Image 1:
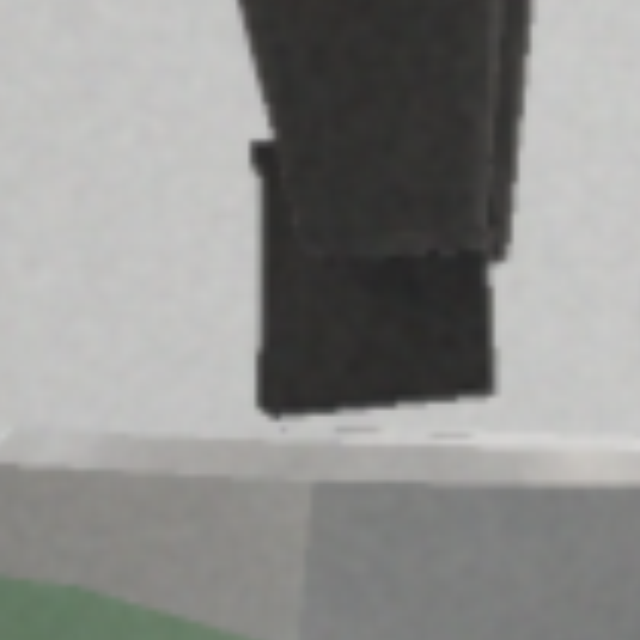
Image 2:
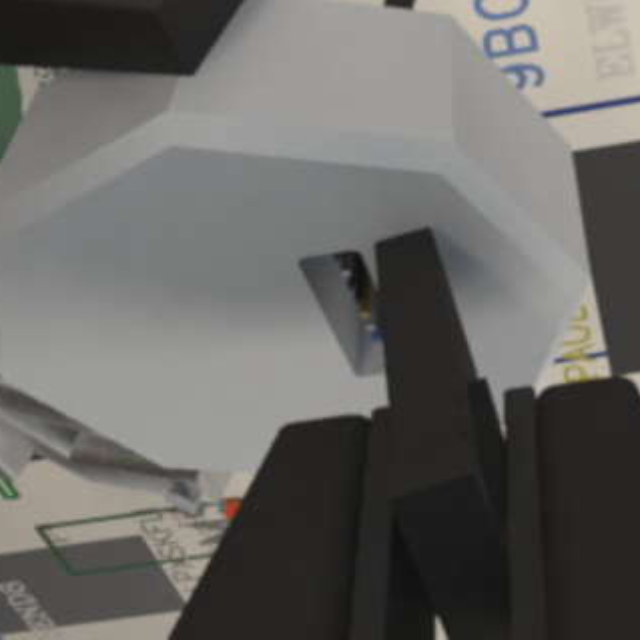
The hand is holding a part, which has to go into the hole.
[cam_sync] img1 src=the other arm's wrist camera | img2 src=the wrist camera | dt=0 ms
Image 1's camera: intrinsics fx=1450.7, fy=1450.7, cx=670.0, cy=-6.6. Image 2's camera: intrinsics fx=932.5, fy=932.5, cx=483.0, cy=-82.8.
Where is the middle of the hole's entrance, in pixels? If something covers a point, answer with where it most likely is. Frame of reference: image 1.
x=398, y=432
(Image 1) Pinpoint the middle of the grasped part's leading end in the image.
x=379, y=403
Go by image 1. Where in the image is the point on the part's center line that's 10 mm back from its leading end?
x=377, y=270
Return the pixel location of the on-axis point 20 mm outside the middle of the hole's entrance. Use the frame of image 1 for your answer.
x=421, y=144
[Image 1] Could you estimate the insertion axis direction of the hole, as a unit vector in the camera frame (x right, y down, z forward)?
[-0.03, 0.96, -0.28]
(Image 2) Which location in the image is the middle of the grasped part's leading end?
x=427, y=308
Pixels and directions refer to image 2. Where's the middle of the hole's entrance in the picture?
x=357, y=317
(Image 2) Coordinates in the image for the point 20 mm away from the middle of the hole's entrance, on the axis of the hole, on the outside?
x=335, y=597
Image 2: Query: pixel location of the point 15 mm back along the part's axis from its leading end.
x=453, y=490
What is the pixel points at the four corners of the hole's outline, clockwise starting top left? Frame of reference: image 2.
x=295, y=258, x=359, y=248, x=412, y=369, x=355, y=378
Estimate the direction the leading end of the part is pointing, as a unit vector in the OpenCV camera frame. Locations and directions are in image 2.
[-0.17, -0.42, 0.89]
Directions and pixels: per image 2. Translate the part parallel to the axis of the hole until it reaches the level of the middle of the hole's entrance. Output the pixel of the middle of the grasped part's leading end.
x=427, y=287
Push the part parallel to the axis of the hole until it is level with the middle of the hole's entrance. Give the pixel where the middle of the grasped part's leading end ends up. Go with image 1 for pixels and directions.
x=377, y=430
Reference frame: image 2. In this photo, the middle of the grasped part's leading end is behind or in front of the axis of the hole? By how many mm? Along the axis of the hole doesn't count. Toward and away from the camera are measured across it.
4.3 mm in front
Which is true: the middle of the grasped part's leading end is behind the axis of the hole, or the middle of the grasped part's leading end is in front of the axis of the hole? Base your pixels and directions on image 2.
in front
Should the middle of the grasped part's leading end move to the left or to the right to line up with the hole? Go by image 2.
left
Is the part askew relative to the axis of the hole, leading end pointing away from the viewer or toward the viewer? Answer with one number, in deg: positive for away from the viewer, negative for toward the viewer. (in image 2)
10
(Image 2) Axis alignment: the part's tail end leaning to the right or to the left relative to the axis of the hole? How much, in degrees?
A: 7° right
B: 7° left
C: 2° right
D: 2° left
A
